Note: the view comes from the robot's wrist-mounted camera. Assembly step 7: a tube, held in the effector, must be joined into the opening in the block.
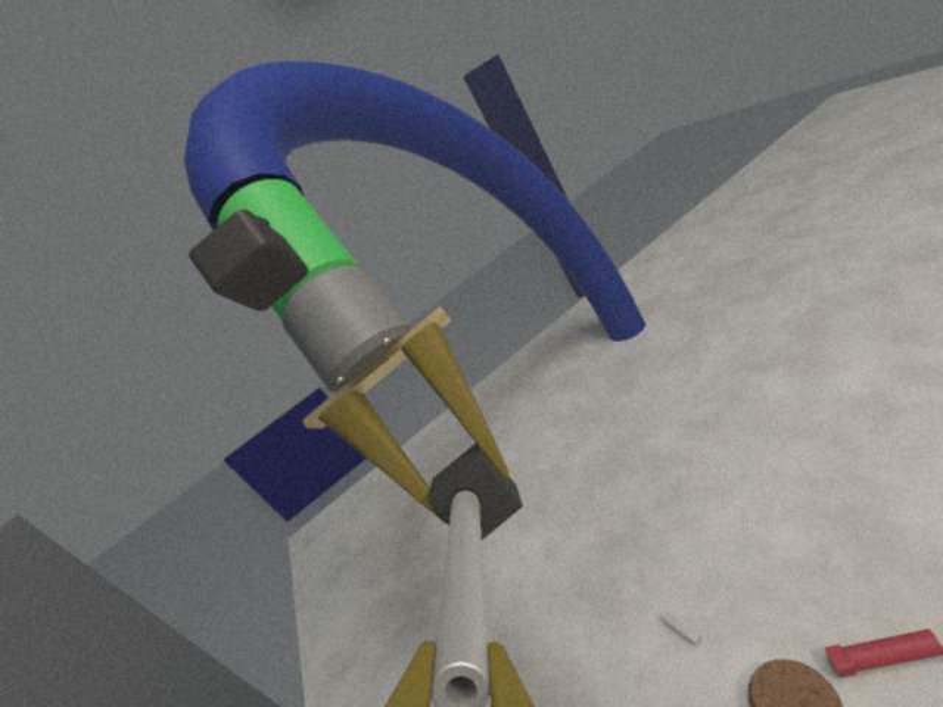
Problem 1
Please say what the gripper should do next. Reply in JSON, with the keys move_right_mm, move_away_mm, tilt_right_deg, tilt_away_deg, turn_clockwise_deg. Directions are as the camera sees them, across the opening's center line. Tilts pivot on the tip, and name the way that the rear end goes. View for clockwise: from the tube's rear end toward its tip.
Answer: {"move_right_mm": 0.0, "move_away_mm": 0.1, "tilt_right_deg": 0, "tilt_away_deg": 0, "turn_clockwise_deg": 0}
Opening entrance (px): (465, 502)
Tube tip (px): (465, 504)
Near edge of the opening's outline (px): (465, 488)
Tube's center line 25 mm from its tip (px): (465, 522)
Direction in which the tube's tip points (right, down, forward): [0.00, -0.03, 1.00]
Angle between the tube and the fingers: 0°
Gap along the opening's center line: 2.4 mm
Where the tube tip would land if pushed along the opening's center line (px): (465, 502)
